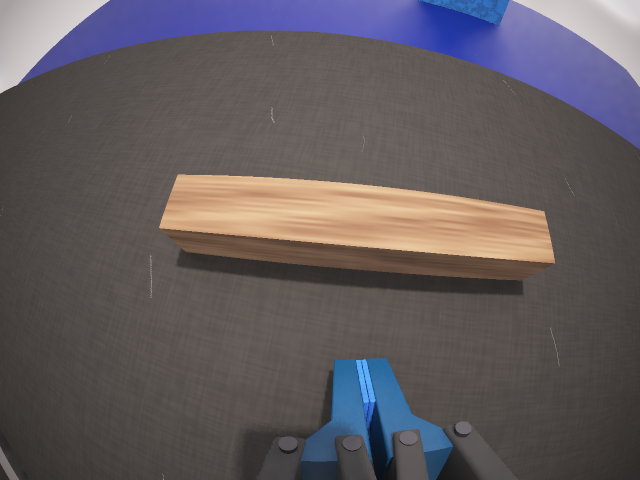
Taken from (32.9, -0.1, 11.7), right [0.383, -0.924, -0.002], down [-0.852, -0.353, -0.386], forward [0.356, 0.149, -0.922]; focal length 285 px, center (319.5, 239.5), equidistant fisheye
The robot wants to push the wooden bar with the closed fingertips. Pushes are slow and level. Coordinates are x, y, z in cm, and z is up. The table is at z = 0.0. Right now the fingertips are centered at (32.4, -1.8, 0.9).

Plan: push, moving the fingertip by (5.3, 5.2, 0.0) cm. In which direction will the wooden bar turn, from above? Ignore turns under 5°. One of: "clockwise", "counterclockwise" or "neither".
clockwise
